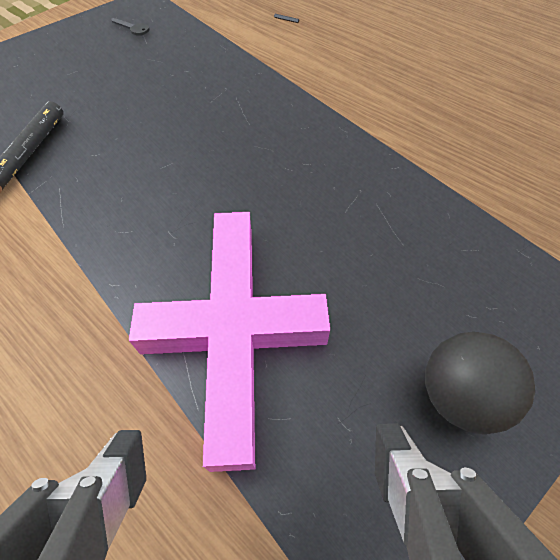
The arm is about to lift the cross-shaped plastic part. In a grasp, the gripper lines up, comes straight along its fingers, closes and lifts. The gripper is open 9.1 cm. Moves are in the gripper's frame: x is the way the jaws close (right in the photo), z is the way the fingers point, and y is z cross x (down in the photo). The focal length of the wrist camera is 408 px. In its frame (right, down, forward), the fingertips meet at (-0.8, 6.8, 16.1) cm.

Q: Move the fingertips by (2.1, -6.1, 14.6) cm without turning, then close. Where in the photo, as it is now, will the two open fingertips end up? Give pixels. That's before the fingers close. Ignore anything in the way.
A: (231, 245) and (359, 242)

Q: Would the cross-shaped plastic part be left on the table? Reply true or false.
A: true

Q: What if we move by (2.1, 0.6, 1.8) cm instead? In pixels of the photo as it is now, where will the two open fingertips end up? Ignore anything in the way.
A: (206, 439) and (413, 434)

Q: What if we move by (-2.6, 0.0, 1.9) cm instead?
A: (100, 428) and (306, 423)
